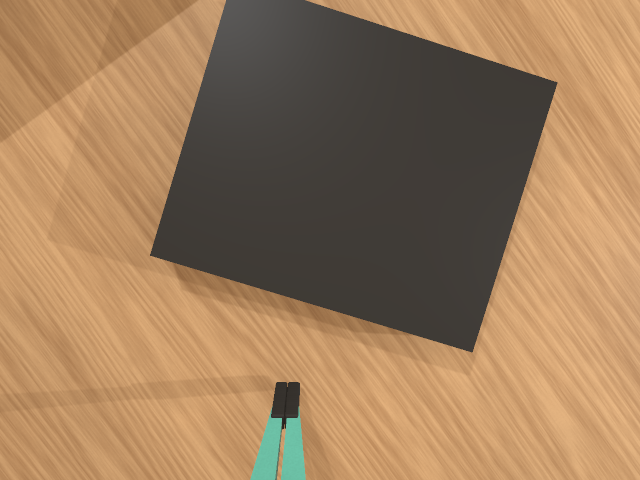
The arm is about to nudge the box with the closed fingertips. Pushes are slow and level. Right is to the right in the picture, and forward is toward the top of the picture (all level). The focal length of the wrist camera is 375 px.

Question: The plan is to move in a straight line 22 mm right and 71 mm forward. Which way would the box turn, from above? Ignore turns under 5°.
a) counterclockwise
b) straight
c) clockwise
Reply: b
